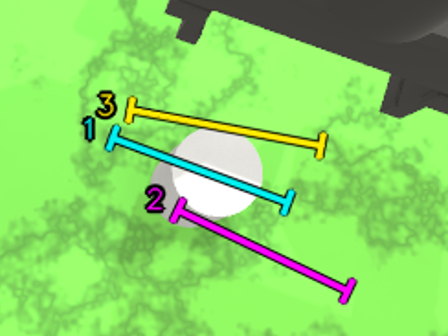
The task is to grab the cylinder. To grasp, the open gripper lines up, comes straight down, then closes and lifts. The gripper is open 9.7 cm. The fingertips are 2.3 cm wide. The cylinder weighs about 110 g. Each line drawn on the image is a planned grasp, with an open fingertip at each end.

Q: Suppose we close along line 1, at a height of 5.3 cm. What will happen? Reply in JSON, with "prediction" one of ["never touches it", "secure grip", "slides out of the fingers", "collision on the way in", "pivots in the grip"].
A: {"prediction": "secure grip"}
